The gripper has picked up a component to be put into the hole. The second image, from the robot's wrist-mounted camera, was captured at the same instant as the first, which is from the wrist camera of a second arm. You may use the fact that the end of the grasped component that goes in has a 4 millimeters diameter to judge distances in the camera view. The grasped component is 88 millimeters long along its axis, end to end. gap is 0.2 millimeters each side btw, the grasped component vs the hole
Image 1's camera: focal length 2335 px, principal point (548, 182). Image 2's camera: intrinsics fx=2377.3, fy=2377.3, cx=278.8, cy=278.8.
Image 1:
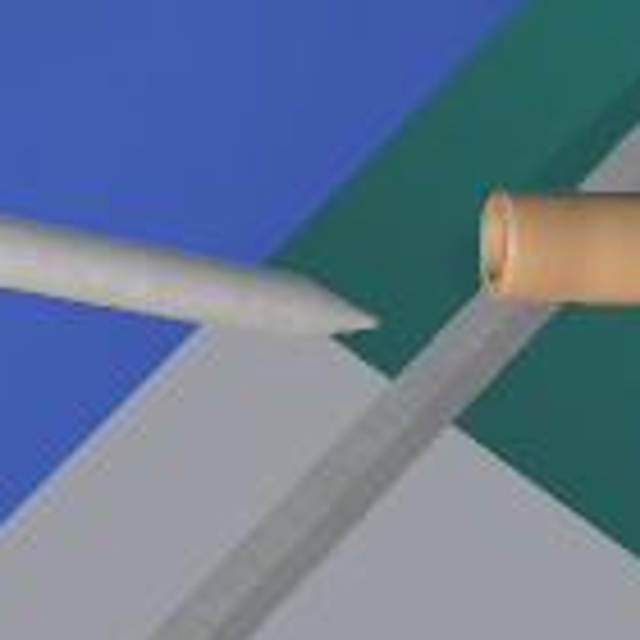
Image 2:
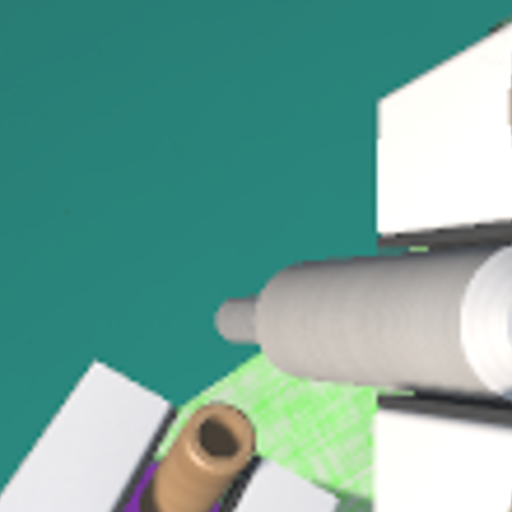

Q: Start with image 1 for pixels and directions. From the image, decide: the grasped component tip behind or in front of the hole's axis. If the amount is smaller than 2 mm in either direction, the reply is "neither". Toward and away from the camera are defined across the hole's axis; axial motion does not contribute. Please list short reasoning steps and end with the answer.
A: Image 1: tip at (375, 322), hole at (493, 244)
Image 2: tip at (224, 319), hole at (220, 436)
Let g be the gap along the axis, d the offset away from image 1's camera, and s the offset downward in image 1
s ≈ 4.9 mm
In image 1 it looks 7.2 mm out along the axis: 0.96 g + 0.28 d - 0.01 s = 7.2
In image 2 it looks 8.9 mm out along the axis: 0.37 g + 0.92 d - 0.11 s = 8.9
Solving: g = 5.2 mm, d = 8.2 mm
=> Behind
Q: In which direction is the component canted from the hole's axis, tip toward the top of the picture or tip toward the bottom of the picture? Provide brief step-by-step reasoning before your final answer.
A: Tip at (375, 322)
20 mm back along its center line: (84, 266)
If it were straight, that would be at (49, 319)
The difference has a component of 53.8 px toward the top of the picture
At about 17.08 px/mm, that's 53.8 / 17.08 = 3.1 mm
Its back end leans asin(3.1 / 20) = 9° that way, so its tip points toward the bottom of the picture
=> Down
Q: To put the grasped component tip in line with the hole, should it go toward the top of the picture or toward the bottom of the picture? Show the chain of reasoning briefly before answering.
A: Tip at (375, 322), hole at (493, 244)
Gap along the axis ≈ 5.2 mm
Pushed straight in, it lands at (455, 323)
Its miss has a component of 79.1 px toward the bottom of the picture
Scale that way ≈ 16.28 px/mm
Offset = 79.1 / 16.28 = 4.9 mm
=> Up
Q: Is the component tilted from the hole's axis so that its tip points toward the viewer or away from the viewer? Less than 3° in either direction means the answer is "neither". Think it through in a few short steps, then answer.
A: If it were straight, the component would be seen about 76° from end-on
It's seen about 58° from end-on
Its back end leans 76 - 58 = 18° toward the viewer, so its tip points away from the viewer
=> Away
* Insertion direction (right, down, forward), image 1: [0.95, 0.03, 0.31]
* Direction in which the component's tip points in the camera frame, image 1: [0.79, 0.20, 0.58]
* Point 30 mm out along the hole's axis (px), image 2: (299, 323)
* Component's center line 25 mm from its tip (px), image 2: (287, 320)
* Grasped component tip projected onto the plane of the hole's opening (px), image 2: (212, 338)
